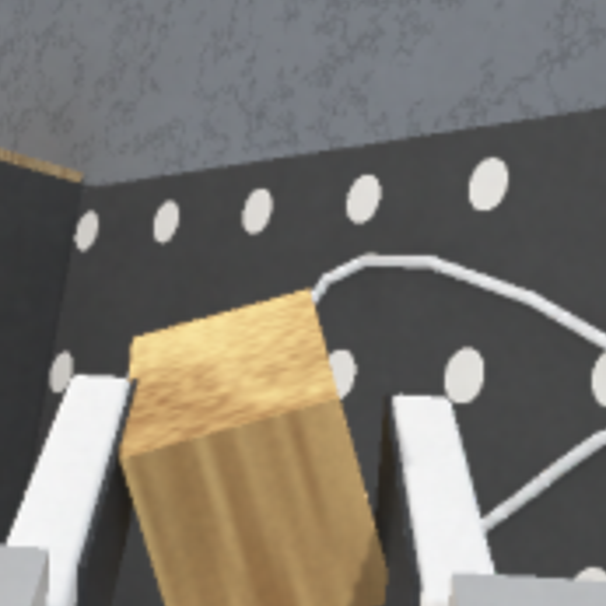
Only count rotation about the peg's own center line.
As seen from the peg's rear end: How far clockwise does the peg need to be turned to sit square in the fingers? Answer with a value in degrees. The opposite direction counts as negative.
19
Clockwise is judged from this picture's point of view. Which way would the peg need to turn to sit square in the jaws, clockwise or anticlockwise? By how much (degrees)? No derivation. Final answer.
19° clockwise
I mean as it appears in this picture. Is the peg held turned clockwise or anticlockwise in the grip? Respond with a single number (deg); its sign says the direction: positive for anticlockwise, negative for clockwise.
19
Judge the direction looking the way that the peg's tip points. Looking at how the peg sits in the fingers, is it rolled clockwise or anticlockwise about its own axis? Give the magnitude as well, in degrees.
19° anticlockwise
